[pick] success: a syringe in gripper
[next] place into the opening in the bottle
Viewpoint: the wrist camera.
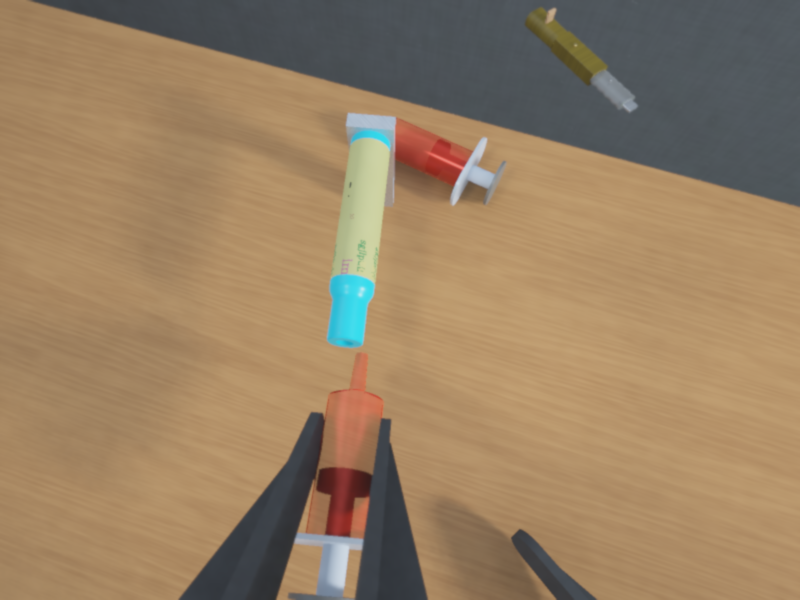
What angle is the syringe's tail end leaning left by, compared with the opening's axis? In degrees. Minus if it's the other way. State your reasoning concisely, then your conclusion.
Leading end at (362, 354)
50 mm back along its center line: (343, 495)
If it were straight, that would be at (345, 497)
The difference has a component of 3.1 px left
At about 3.02 px/mm, that's 3.1 / 3.02 = 1.0 mm
Its tail end leans asin(1.0 / 50) = 1° that way, so its leading end points right
Final answer: 1
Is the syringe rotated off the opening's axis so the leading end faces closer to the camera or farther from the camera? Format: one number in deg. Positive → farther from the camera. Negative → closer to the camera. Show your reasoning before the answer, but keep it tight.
If it were straight, the syringe would be seen about 76° from end-on
It's seen about 66° from end-on
Its tail end leans 76 - 66 = 10° closer to the camera, so its leading end points farther from the camera
Final answer: 10
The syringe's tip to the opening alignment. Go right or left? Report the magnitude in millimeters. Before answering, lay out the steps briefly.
Leading end at (362, 354), opening at (344, 342)
Gap along the axis ≈ 2.5 mm
Pushed straight in, it lands at (362, 348)
Its miss has a component of 18.6 px right
Scale that way ≈ 2.68 px/mm
Offset = 18.6 / 2.68 = 6.9 mm
Final answer: left, 6.9 mm
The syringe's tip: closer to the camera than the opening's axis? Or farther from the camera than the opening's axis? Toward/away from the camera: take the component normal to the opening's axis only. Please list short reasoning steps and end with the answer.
Leading end at (362, 354), opening at (344, 342)
Gap along the axis ≈ 2.5 mm
Pushed straight in, it lands at (362, 348)
Its miss has a component of 3.3 px farther from the camera
Scale that way ≈ 0.7 px/mm
Offset = 3.3 / 0.7 = 4.7 mm
Final answer: farther
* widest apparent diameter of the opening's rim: 18 px
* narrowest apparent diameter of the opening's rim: 5 px
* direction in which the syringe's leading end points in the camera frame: [0.08, -0.85, 0.52]
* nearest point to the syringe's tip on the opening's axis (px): (343, 349)
